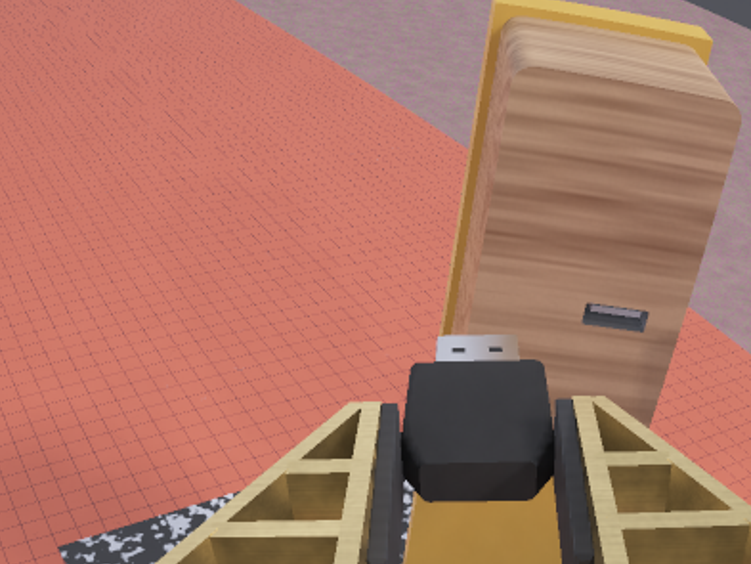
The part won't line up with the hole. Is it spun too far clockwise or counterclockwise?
It's spun 10.2° too far counterclockwise.
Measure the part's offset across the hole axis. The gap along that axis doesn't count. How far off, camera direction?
19.6 mm too close to the camera.
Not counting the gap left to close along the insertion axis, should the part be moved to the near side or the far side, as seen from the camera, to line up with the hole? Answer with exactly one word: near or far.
far
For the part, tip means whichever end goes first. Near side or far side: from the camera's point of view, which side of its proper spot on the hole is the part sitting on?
Near side
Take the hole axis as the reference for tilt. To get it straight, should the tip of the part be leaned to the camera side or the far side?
Lean it 9.6° to the camera side.
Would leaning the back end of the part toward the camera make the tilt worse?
Yes
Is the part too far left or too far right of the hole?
left
